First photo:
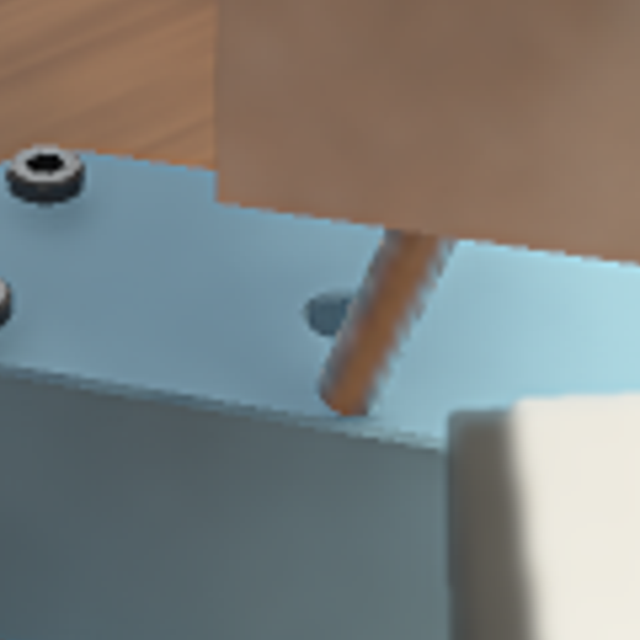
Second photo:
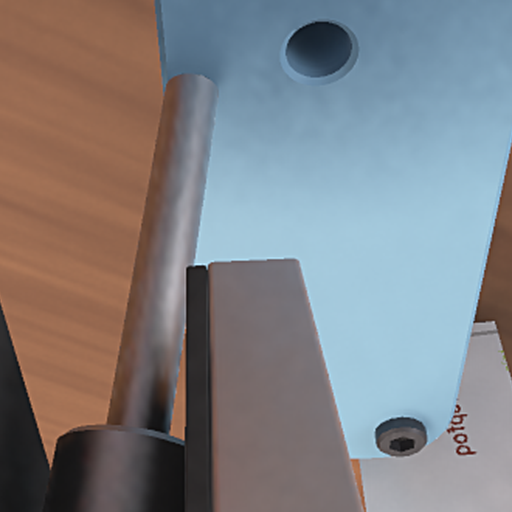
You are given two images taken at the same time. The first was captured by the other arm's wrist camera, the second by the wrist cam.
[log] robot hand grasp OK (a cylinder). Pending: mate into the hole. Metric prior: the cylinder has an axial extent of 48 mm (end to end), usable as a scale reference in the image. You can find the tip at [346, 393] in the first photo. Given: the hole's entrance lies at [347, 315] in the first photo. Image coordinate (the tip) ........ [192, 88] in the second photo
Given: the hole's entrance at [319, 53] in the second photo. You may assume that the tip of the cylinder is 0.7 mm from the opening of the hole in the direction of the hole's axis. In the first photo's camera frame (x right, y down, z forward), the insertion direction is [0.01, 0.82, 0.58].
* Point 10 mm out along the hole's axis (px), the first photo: [355, 182]
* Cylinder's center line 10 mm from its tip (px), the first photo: [398, 285]
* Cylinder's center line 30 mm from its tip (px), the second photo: [130, 474]
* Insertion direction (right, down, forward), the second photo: [0.04, -0.70, 0.71]
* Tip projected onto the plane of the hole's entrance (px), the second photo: [192, 82]
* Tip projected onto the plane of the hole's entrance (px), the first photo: [346, 403]

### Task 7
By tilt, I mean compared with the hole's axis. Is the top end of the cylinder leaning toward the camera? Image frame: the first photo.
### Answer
Yes

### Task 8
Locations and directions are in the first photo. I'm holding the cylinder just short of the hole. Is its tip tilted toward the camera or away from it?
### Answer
Away from the camera.

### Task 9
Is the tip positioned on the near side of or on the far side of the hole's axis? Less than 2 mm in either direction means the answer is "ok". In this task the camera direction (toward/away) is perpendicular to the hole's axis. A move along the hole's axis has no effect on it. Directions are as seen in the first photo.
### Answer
Near side

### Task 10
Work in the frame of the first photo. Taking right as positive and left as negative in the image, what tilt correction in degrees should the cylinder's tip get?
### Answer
15.0°

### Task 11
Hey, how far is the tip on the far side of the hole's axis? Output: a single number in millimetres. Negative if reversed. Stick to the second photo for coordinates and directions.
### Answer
1.5

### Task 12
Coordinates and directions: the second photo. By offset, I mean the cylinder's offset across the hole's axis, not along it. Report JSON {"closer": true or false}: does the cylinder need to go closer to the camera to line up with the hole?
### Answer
{"closer": true}
